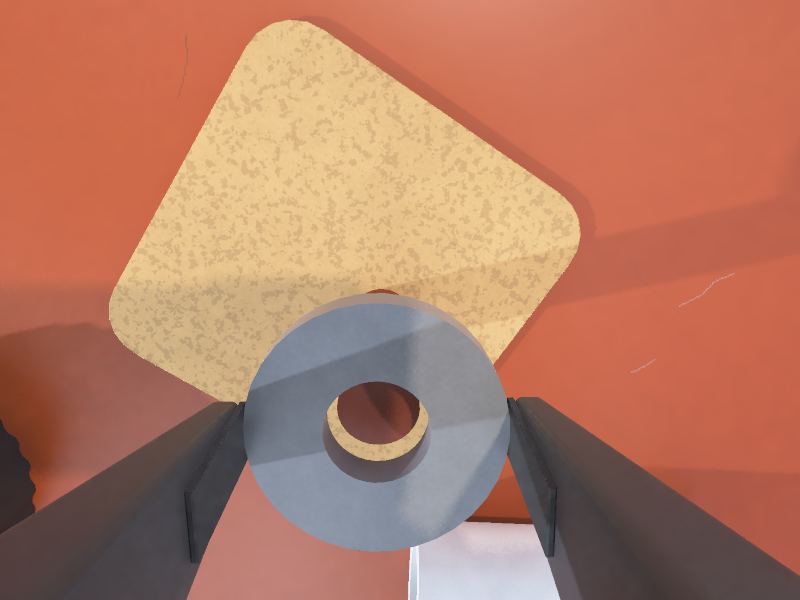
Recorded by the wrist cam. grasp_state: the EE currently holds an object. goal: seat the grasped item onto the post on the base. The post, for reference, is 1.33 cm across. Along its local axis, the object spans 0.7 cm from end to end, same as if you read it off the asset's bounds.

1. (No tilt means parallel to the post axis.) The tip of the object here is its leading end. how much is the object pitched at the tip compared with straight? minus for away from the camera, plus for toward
-5°
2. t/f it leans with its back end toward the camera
true
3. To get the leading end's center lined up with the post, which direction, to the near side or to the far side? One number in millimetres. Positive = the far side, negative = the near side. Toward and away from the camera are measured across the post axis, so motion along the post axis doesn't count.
+3.1
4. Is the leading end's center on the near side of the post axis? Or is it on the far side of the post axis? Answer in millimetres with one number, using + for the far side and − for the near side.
-3.1
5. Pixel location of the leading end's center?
(378, 414)
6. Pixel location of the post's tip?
(378, 408)
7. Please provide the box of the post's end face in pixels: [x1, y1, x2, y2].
[337, 370, 419, 444]
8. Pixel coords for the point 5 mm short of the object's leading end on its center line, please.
(377, 428)
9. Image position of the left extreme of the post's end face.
(337, 407)
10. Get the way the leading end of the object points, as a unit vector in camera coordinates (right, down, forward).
[-0.01, -0.22, 0.97]
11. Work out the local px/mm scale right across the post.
6.2
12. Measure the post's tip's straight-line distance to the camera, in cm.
10.5 cm
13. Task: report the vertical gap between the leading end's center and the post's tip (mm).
7.7 mm
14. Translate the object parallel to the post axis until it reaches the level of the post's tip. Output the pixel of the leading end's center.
(378, 391)
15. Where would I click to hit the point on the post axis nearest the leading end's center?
(377, 432)
